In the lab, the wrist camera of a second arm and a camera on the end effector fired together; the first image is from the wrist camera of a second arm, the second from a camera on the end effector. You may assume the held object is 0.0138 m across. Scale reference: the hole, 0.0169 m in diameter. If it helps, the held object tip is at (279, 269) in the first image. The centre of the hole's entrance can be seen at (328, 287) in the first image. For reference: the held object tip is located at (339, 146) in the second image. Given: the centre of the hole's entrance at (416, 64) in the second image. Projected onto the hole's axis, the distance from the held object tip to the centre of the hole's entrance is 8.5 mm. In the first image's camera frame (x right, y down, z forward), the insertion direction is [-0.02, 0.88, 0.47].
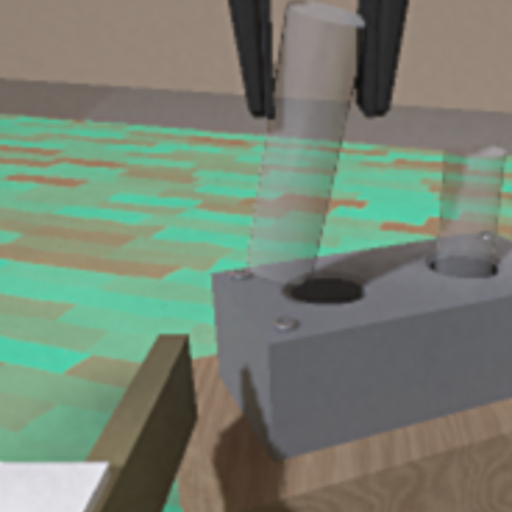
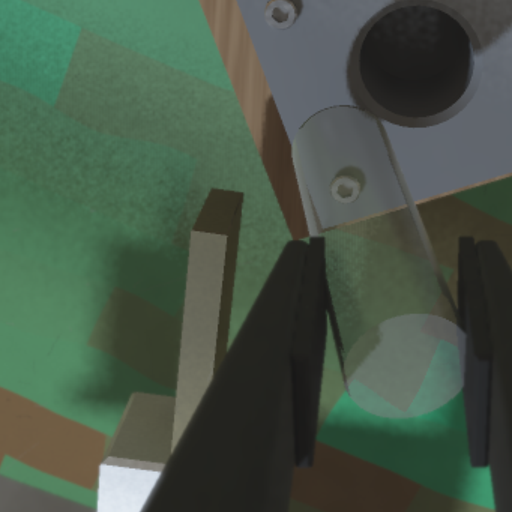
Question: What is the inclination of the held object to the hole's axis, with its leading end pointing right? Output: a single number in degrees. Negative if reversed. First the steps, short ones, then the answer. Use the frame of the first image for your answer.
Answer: Leading end at (279, 269)
30 mm back along its center line: (306, 126)
If it were straight, that would be at (274, 117)
The difference has a component of 32.2 px right
At about 5.5 px/mm, that's 32.2 / 5.5 = 5.9 mm
Its back end leans asin(5.9 / 30) = 11° that way, so its leading end points left
Answer: -11

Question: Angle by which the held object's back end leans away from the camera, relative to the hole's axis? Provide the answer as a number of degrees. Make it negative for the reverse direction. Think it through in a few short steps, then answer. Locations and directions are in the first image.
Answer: If it were straight, the held object would be seen about 68° from end-on
It's seen about 60° from end-on
Its back end leans 68 - 60 = 8° closer to the camera, so its leading end points farther from the camera
Answer: -8

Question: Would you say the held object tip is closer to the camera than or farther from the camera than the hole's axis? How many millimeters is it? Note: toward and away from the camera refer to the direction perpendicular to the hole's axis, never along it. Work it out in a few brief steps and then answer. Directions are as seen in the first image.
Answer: The first image: leading end at (279, 269), hole at (328, 287)
The second image: leading end at (339, 146), hole at (416, 64)
Let g be the gap along the axis, d the offset away from the first image's camera, and s the offset to the right in the first image
s ≈ -10.3 mm
In the first image it looks 3.6 mm out along the axis: 0.92 g + 0.39 d + 0.01 s = 3.6
In the second image it looks 10.5 mm out along the axis: 0.26 g - 0.95 d + 0.15 s = 10.5
Solving: g = 8.4 mm, d = -10.4 mm
Answer: Closer, 10.4 mm
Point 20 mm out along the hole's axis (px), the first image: (328, 199)
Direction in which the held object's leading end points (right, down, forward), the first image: [-0.22, 0.80, 0.56]
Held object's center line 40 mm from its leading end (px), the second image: (391, 313)
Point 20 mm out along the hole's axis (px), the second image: (420, 105)
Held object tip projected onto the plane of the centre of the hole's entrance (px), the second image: (342, 127)
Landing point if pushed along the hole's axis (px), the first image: (281, 307)
